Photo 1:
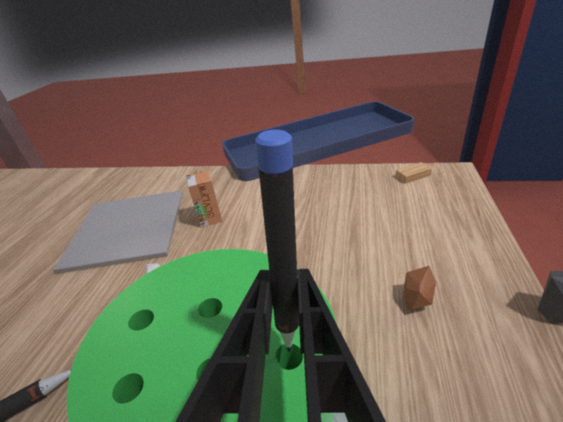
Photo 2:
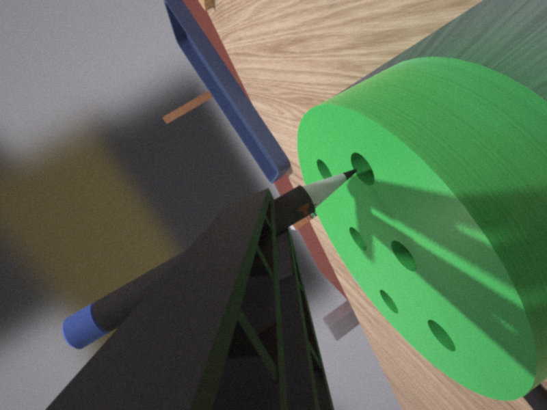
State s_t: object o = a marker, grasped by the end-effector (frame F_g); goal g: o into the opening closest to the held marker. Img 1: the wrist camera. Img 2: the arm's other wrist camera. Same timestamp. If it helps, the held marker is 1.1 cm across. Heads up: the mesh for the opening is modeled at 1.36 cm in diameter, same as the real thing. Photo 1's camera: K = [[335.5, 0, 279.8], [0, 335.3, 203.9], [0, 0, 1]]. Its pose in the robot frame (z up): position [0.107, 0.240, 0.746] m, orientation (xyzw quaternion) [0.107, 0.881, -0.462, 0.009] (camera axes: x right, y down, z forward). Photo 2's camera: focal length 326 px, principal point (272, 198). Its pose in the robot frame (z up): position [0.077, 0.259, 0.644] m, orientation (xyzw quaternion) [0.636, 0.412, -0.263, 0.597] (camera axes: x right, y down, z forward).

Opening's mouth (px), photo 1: (288, 356)
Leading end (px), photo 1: (289, 351)
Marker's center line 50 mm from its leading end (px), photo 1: (283, 277)
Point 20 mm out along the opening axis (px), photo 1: (287, 330)
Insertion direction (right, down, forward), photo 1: [0.04, 0.82, 0.57]
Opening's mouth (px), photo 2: (362, 169)
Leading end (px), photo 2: (356, 170)
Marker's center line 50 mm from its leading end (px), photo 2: (237, 239)
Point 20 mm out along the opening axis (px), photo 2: (316, 195)
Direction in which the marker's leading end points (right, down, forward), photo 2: [0.86, -0.49, 0.14]
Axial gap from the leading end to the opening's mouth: 1.5 mm
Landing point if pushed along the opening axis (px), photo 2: (359, 168)
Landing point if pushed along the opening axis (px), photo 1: (289, 352)
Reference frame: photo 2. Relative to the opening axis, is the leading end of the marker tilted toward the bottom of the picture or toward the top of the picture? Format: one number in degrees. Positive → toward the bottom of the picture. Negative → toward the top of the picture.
0
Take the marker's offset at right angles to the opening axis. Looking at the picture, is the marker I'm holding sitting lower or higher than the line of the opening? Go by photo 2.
higher
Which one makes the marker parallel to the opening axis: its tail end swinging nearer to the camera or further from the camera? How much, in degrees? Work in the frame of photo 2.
Nearer, 1°
